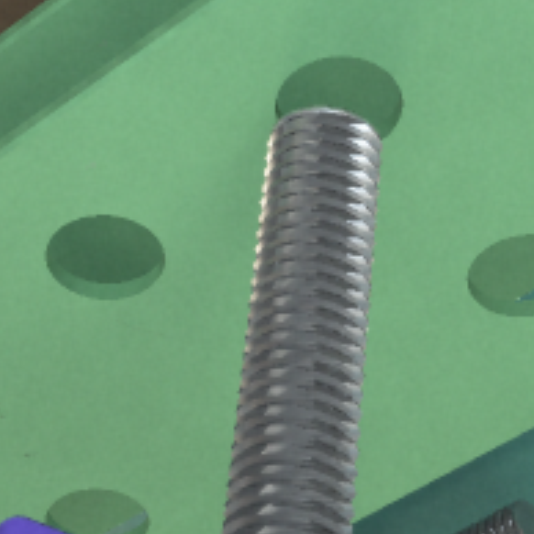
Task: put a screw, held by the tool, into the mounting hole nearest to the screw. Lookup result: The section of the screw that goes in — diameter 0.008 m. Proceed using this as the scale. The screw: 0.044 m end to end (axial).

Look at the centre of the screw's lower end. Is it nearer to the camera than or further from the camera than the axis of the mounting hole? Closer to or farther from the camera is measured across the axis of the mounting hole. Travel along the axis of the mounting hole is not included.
further

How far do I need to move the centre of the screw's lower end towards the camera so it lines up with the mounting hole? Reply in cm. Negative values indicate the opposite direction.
0.17

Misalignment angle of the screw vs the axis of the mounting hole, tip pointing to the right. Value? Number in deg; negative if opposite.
7

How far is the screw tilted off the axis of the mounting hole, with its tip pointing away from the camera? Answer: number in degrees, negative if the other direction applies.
-13

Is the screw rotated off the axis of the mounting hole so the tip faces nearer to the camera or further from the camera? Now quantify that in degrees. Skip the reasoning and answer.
nearer, 13 degrees
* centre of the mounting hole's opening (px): (339, 106)
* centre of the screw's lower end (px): (326, 137)
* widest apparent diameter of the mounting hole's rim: 128 px
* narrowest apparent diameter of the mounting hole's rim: 97 px
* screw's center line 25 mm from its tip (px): (293, 469)
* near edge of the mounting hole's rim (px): (336, 56)
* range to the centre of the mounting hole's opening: 12.2 cm
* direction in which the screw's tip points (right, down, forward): [0.09, -0.77, 0.63]
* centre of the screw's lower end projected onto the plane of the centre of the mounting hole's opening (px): (325, 125)
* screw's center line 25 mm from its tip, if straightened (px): (342, 419)
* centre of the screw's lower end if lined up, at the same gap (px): (339, 117)
